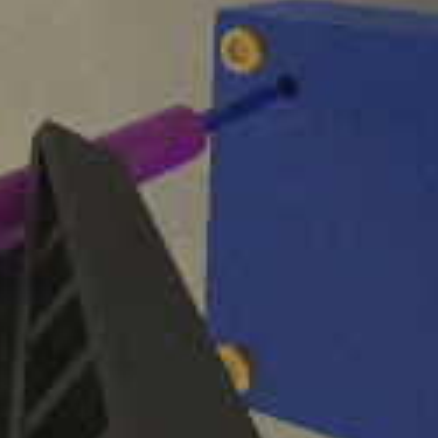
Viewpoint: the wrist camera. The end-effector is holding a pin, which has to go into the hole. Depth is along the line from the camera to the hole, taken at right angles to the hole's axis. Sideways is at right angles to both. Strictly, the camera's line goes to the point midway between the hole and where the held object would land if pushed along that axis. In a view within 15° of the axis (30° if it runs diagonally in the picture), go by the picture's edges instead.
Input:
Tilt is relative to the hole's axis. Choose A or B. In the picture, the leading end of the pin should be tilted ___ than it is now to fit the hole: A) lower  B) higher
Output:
A
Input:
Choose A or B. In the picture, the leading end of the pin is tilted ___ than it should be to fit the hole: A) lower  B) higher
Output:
B
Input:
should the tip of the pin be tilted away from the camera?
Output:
yes
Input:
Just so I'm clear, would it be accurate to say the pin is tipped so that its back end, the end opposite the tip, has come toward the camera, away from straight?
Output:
No
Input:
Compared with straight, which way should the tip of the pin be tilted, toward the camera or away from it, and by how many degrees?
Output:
Away from the camera, 1.7°
